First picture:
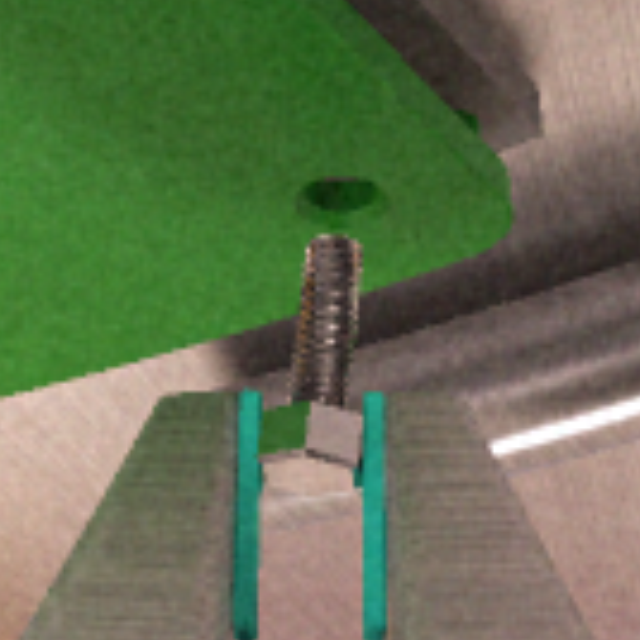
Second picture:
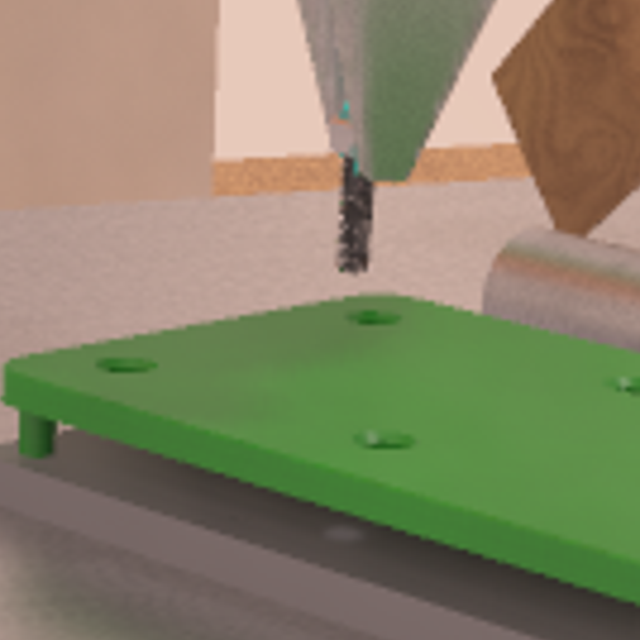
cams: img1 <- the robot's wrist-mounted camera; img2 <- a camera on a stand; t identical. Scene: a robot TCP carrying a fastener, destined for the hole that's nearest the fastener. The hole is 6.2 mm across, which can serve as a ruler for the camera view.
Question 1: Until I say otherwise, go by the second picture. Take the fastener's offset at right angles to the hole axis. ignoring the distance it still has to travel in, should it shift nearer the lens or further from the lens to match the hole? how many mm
further from the lens, 1.4 mm

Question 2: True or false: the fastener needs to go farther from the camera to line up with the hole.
True

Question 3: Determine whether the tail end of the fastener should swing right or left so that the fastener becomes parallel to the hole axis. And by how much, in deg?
left, 1 deg

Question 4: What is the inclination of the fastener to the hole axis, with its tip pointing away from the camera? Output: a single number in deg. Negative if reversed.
5

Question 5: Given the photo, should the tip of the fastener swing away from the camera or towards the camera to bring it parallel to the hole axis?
towards

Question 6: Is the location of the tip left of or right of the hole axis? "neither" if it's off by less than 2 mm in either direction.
left

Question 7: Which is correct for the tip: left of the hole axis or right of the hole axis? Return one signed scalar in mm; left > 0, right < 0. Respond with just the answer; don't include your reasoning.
3.4
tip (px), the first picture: (335, 248)
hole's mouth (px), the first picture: (341, 203)
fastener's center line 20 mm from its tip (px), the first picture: (310, 456)
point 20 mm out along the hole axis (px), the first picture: (341, 398)
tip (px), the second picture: (351, 268)
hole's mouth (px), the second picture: (373, 318)
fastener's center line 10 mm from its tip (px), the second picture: (356, 199)
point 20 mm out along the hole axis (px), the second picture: (380, 177)
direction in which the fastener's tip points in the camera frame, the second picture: [-0.02, 0.92, 0.39]
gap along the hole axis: 7.3 mm
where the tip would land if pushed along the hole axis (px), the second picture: (349, 319)
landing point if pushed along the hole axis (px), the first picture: (335, 180)

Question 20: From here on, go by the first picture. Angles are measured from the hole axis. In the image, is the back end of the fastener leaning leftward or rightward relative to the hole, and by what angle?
Leftward, 5°

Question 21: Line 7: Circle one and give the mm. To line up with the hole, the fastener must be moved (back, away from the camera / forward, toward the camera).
Back, away from the camera, 3.6 mm

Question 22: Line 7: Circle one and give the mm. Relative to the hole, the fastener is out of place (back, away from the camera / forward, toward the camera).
Forward, toward the camera, 3.6 mm
